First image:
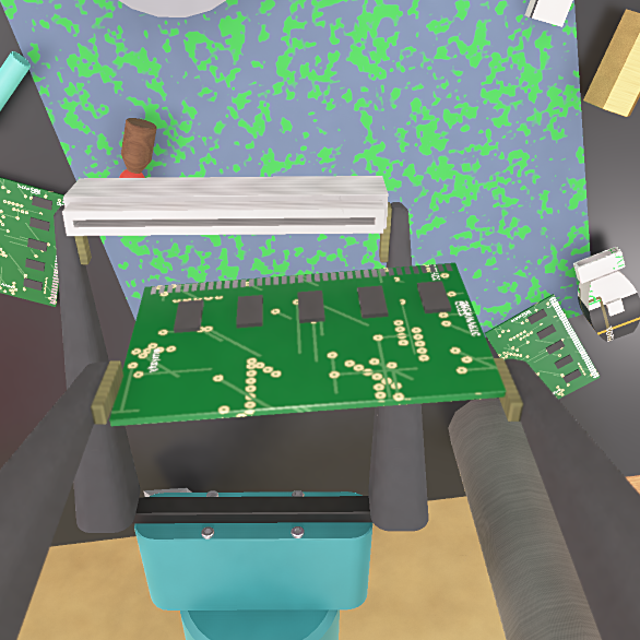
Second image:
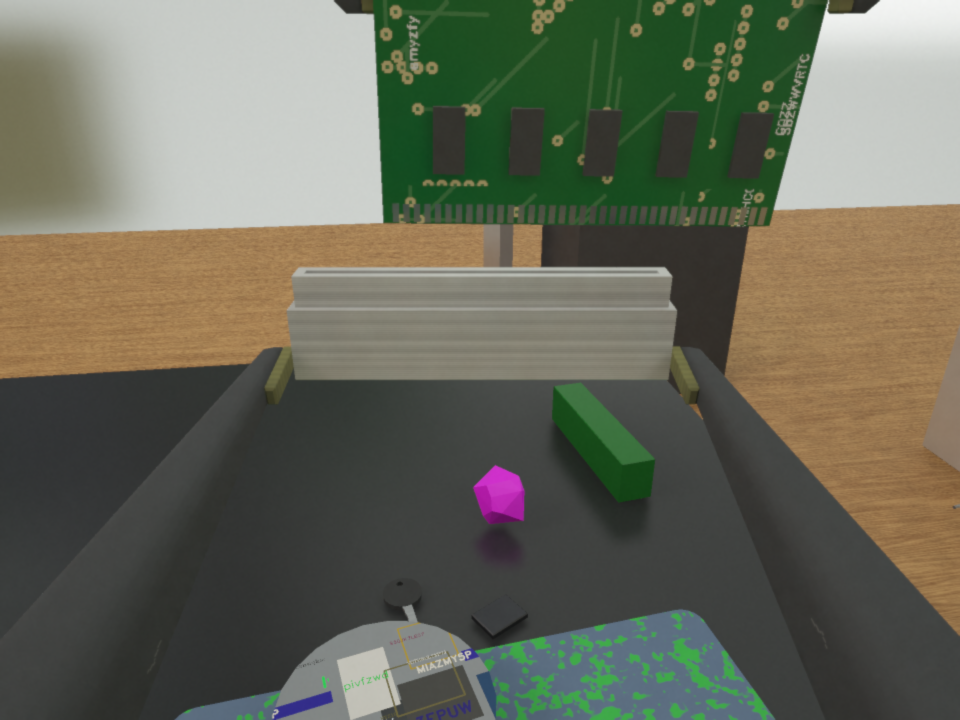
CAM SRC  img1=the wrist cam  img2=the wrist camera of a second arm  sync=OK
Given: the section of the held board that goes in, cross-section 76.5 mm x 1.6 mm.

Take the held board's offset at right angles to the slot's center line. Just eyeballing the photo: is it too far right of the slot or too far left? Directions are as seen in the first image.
It's too far right.
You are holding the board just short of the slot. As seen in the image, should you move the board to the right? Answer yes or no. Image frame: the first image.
No
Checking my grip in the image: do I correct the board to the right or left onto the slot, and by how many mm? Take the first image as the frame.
Left, 20 mm
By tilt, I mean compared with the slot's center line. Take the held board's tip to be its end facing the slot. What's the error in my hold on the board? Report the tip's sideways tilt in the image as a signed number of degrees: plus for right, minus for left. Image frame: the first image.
-3°
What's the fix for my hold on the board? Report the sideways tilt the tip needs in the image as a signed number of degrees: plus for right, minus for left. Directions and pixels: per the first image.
3°
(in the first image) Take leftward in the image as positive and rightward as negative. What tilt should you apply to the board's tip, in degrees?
-3°
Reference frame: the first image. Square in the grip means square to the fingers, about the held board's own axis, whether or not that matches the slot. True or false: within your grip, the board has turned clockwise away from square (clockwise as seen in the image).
False
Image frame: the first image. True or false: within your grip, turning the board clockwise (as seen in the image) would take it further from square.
False
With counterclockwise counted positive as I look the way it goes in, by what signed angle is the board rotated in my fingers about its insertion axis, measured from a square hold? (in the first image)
4°
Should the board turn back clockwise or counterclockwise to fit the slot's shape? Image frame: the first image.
clockwise
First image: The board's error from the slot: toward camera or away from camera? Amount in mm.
Away from camera, 6 mm.
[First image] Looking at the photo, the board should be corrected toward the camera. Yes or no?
Yes
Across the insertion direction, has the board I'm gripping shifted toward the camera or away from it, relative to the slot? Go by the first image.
It has shifted away from the camera.
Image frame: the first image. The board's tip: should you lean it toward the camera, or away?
away
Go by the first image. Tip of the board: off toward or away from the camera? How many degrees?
Toward, 6°
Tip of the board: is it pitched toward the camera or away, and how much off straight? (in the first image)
Toward, 6°
